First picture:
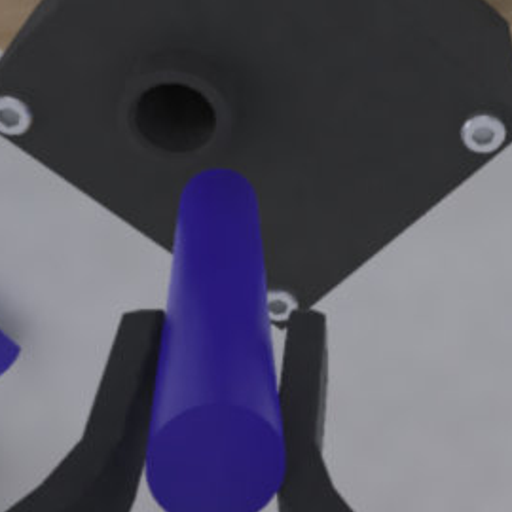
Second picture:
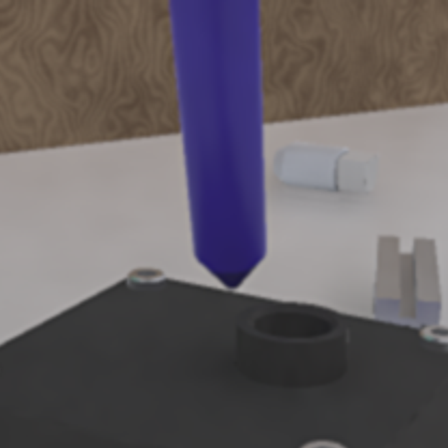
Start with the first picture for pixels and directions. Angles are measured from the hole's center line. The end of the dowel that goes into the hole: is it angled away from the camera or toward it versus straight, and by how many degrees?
Away from the camera, 20°
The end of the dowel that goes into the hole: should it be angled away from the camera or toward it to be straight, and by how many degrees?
Toward the camera, 20°
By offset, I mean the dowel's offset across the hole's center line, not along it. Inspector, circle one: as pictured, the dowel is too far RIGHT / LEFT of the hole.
Right
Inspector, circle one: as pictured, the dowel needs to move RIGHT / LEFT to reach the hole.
Left
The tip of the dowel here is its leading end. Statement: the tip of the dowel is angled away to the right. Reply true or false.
false
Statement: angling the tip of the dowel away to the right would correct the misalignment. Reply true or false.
true
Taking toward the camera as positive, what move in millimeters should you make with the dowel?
8.6 mm
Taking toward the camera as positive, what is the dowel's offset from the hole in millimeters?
-8.6 mm
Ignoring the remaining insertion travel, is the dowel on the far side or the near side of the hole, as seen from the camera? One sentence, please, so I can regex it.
It is on the far side.
